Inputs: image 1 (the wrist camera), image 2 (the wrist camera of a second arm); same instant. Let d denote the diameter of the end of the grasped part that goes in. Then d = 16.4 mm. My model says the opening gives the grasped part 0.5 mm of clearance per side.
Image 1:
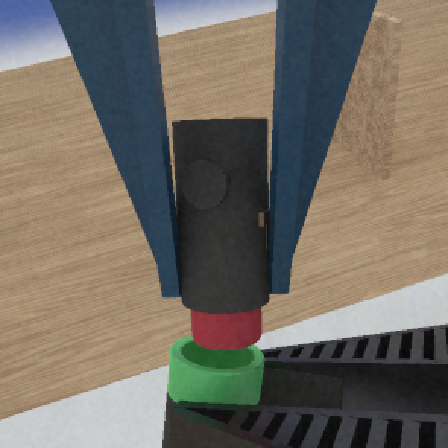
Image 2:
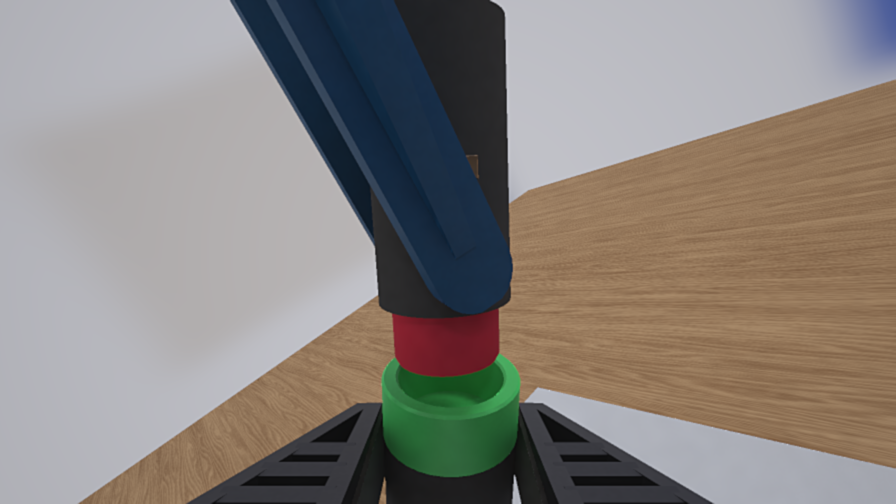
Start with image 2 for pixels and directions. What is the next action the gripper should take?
Swing the grasped part's tail end 3° right and 7° toward the camera, pivoting on its tip. Shift the grasped part 0.6 mm right and 2.1 mm away from the camera. Then guide it straight in.
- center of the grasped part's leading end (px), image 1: (227,336)
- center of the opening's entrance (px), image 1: (217,351)
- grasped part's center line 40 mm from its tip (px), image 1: (221,162)
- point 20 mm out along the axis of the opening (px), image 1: (226,271)
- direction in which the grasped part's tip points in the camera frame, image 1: [0.03, 0.97, 0.25]
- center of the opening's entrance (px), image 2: (451,373)
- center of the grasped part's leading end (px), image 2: (447,354)
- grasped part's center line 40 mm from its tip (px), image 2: (435,88)
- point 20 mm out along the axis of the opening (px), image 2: (452,257)
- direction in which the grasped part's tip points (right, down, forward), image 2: [0.04, 0.99, 0.17]
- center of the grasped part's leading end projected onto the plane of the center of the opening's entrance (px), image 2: (447,380)
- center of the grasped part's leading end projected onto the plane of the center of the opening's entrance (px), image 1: (225,354)
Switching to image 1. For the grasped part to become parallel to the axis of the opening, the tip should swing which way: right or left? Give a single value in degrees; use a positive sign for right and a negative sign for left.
-8
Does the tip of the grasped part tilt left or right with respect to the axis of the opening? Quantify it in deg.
right, 8°
